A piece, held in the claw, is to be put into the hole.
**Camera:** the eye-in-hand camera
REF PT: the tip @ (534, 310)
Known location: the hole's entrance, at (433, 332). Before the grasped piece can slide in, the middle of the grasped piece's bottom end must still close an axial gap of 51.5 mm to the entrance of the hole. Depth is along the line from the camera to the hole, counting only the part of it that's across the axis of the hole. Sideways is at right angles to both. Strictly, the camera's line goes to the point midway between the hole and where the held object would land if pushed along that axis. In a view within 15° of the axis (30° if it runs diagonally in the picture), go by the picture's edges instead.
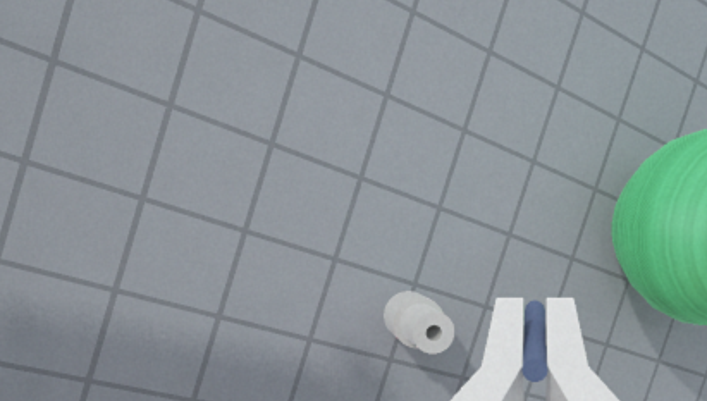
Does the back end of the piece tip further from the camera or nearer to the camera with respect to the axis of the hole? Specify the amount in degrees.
17 degrees nearer

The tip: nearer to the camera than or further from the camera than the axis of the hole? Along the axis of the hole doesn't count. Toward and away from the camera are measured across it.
Further

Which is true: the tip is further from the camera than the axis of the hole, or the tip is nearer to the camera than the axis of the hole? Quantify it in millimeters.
0.9 mm further

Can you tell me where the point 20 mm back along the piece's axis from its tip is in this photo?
(534, 343)

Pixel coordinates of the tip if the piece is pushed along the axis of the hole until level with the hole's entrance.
(463, 283)

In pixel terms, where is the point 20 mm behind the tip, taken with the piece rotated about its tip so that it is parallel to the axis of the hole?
(577, 325)
